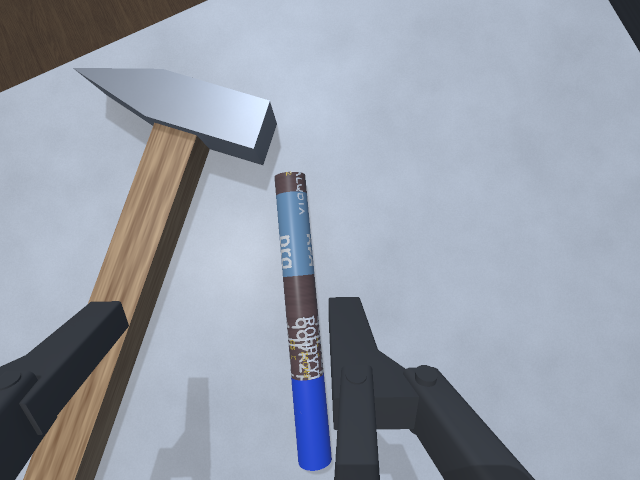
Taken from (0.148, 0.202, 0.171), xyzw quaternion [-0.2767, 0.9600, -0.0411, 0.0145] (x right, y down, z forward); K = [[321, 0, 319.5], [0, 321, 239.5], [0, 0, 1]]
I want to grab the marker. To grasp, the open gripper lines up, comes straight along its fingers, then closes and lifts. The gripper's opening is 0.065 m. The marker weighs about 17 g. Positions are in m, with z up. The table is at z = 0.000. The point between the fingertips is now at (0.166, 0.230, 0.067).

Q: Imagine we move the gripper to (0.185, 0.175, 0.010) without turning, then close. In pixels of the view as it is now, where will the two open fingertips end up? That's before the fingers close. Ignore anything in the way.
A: (225, 185) and (352, 182)

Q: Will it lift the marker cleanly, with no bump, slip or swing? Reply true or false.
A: true

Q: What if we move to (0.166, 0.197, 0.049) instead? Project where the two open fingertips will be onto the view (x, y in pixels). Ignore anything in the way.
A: (204, 230) and (373, 227)

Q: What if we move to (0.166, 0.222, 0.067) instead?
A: (140, 292) and (342, 288)

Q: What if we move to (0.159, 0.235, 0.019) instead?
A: (194, 315) and (333, 312)

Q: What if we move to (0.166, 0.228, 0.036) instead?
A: (173, 298) and (330, 296)

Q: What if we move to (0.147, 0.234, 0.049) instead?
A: (189, 343) and (364, 340)

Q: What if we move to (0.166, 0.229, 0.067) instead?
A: (128, 309) and (331, 306)

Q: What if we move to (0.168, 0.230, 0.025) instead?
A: (178, 298) and (323, 296)
